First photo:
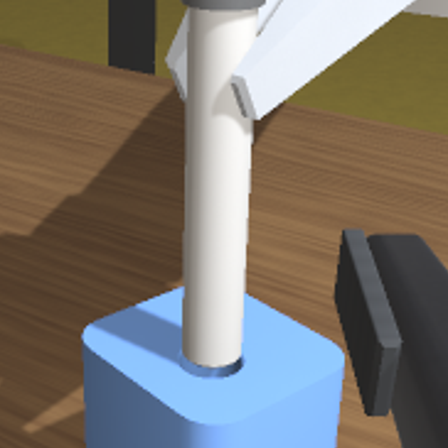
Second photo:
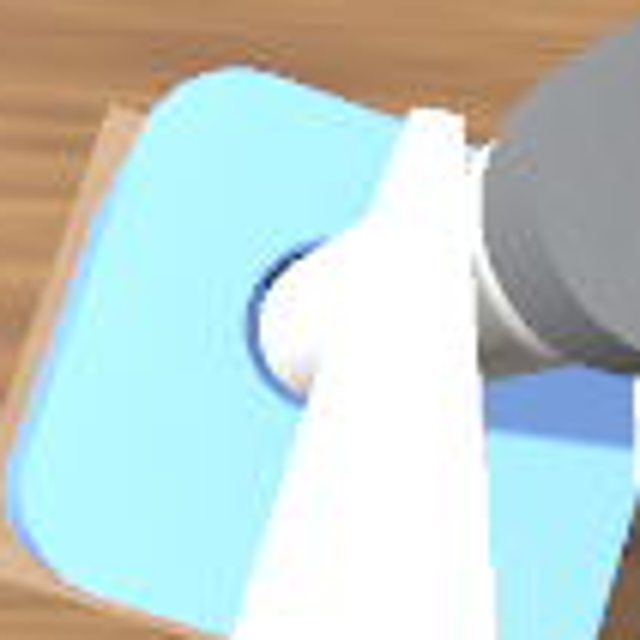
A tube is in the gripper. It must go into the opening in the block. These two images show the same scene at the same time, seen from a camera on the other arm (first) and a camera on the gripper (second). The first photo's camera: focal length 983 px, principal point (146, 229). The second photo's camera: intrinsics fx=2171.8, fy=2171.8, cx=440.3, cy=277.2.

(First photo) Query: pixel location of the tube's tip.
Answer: (211, 353)

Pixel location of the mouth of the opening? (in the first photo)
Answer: (210, 359)

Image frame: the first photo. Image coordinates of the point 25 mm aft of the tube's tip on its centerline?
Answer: (214, 276)

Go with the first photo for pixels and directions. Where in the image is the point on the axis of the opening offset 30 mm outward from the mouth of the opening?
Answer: (213, 266)

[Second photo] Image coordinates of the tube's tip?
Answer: (337, 329)

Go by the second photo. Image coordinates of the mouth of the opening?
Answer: (334, 327)

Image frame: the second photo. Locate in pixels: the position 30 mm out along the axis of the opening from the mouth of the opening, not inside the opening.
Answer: (392, 304)

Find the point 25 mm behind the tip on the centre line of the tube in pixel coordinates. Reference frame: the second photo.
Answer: (386, 310)

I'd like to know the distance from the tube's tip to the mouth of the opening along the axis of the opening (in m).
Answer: 0.002 m

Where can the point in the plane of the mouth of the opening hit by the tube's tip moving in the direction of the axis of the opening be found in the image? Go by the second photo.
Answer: (334, 331)

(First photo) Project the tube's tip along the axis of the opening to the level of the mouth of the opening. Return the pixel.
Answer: (211, 358)

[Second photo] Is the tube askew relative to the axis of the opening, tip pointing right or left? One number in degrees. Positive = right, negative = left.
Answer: -0.2

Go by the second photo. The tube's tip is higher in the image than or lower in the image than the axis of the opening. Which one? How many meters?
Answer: 0.000 m
